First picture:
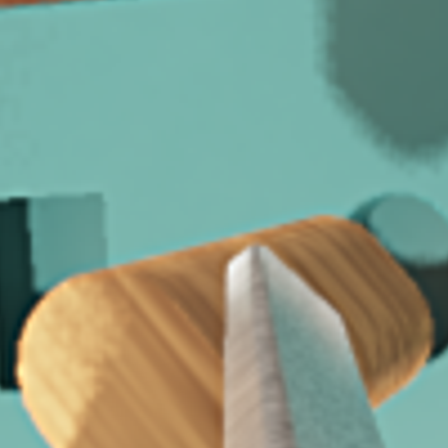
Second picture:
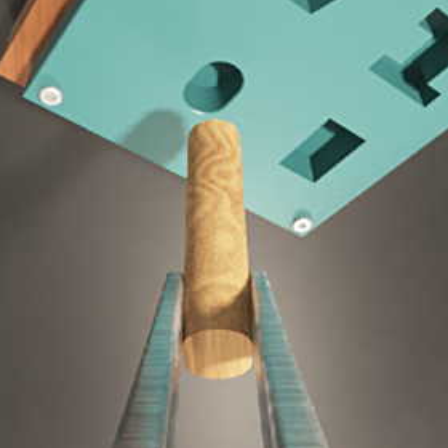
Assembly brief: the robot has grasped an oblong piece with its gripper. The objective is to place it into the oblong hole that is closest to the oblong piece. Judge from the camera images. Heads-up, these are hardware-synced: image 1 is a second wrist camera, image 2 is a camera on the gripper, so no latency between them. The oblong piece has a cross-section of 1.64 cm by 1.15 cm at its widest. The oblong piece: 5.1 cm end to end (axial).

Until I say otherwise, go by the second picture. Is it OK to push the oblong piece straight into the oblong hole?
Not yet. Roll the oblong piece 37 degrees clockwise, as seen from its tail end. Then slide it straight in.
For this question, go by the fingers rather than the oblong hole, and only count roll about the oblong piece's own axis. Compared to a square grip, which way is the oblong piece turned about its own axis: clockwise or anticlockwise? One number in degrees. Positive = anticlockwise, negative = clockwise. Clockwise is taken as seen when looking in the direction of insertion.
0
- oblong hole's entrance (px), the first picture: (398, 280)
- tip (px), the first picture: (345, 305)
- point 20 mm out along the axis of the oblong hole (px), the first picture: (349, 304)
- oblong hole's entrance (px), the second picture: (213, 88)
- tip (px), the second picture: (213, 147)
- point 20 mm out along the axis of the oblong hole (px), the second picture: (213, 143)
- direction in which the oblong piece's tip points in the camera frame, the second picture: [0.01, -0.71, 0.70]
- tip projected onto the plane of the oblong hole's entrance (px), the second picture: (212, 89)
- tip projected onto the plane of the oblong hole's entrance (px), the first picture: (398, 280)
